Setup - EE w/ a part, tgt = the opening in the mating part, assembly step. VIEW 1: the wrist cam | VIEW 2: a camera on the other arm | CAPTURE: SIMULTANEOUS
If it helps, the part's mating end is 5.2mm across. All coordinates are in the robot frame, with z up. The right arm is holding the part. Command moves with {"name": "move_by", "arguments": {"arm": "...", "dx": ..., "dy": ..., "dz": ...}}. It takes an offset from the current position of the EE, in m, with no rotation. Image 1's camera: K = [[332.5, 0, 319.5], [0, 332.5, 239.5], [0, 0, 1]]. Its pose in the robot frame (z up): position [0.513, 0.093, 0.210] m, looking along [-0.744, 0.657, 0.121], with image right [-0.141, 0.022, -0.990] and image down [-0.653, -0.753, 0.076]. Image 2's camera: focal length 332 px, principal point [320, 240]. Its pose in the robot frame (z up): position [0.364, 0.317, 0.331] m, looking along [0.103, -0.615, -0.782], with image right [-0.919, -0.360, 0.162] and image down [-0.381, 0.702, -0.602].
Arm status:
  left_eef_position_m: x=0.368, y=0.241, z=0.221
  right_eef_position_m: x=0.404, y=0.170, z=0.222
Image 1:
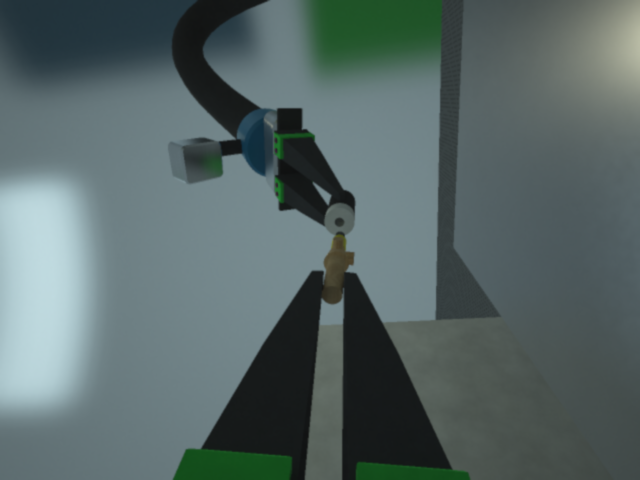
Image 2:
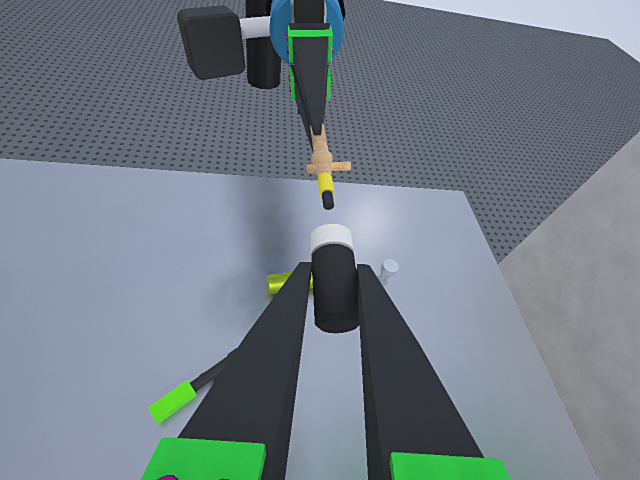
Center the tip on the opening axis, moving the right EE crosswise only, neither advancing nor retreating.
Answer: {"name": "move_by", "arguments": {"arm": "right", "dx": 0.001, "dy": 0.000, "dz": 0.001}}
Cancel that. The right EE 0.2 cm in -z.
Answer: {"name": "move_by", "arguments": {"arm": "right", "dx": 0.000, "dy": 0.000, "dz": -0.002}}
